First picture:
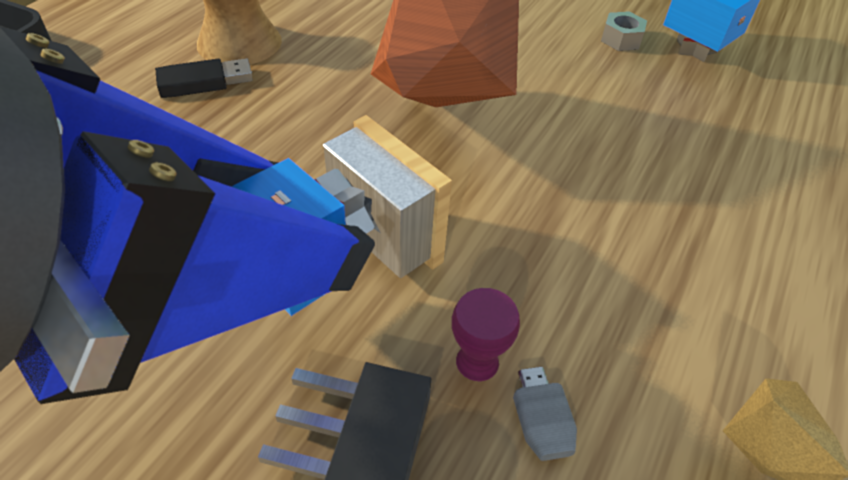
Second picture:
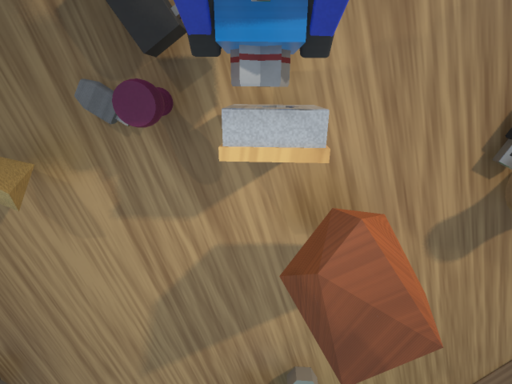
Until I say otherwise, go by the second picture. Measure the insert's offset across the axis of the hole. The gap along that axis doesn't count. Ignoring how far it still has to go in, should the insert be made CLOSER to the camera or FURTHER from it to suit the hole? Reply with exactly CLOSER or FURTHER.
FURTHER

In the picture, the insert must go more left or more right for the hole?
More right

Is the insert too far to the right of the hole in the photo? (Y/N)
N

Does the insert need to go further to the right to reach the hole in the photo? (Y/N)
Y
